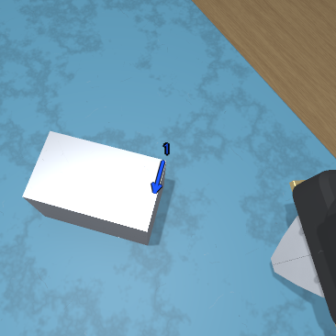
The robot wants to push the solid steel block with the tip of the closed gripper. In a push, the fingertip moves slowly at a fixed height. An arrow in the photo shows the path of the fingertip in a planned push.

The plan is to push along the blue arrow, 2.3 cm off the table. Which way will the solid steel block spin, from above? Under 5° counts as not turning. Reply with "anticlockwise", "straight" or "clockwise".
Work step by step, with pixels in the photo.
The push goes from (163, 161) to (154, 191).
In the photo, it goes mostly down.
The center of mass is at (100, 190). Projected to the push's height, it's at (102, 194).
The push's line passes right of the center of mass.
Pushing down, right of the center of mass, turns it clockwise.
Answer: clockwise
